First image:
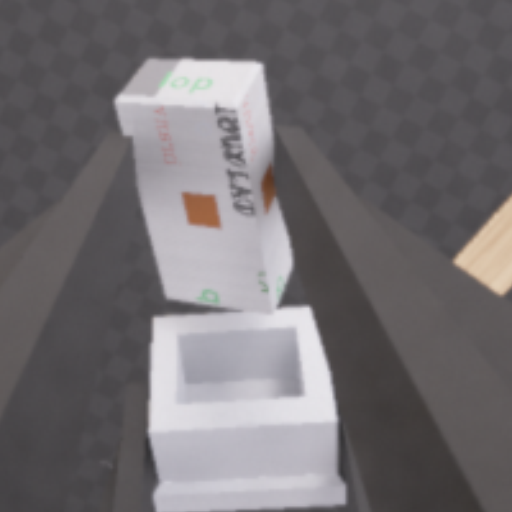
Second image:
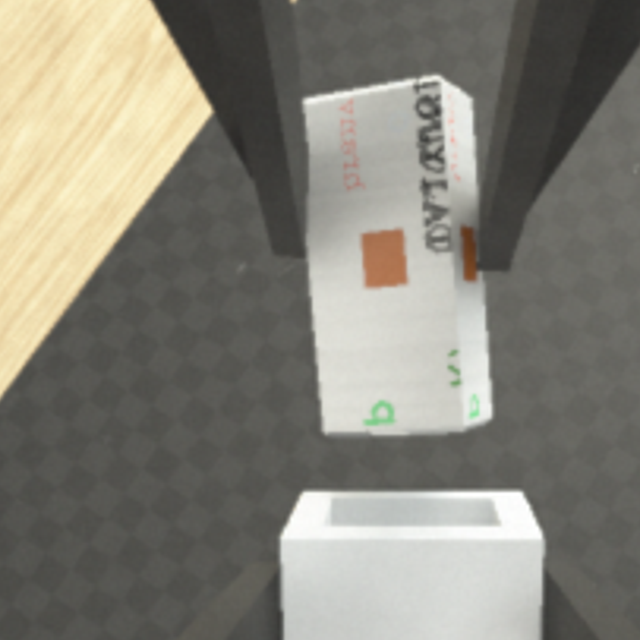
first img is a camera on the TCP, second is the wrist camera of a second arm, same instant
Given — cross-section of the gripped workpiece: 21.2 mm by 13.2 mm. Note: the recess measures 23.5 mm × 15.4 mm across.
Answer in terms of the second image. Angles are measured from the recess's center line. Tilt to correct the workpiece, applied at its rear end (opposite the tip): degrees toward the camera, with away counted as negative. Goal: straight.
4°

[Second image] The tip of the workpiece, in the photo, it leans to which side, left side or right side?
right

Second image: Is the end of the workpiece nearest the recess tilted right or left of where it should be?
right

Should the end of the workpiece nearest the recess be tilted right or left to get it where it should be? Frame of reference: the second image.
left

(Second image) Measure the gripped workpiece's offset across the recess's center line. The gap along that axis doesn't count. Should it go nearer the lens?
Yes

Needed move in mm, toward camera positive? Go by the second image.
11.1 mm
